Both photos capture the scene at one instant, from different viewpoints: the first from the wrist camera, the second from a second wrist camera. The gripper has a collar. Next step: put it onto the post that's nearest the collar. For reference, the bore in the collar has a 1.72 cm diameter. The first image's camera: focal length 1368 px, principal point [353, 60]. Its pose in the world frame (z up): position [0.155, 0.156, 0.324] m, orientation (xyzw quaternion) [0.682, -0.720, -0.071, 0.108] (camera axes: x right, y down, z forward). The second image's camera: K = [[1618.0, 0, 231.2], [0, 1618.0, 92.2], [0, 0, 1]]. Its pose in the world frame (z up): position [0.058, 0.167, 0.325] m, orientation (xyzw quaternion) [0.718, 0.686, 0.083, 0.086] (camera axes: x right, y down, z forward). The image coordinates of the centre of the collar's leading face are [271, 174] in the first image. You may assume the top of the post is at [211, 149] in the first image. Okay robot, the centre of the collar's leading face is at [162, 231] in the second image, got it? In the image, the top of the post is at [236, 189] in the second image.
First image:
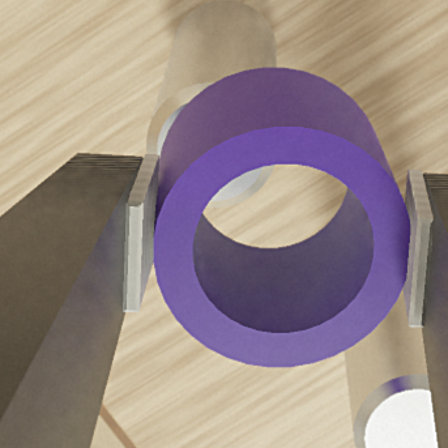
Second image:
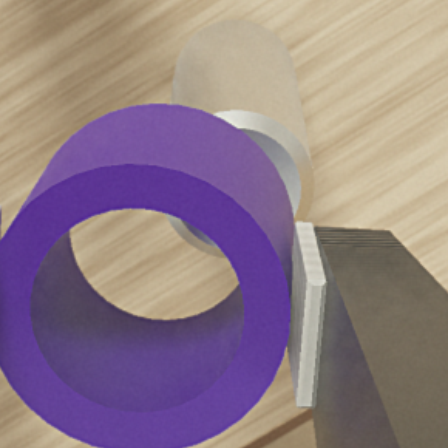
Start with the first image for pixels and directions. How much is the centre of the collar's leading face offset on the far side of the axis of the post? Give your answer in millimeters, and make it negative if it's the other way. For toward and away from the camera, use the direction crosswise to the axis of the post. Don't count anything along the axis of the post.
-1.2
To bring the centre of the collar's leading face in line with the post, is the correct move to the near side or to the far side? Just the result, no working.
far side
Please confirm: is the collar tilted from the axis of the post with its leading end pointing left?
yes
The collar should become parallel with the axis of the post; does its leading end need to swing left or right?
right
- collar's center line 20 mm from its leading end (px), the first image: [283, 246]
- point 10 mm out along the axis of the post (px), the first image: [208, 178]
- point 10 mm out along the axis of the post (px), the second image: [237, 221]
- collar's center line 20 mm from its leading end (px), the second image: [138, 307]
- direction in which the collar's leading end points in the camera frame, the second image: [0.06, -0.22, 0.97]
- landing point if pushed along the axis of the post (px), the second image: [166, 196]
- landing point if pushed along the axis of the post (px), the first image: [271, 143]
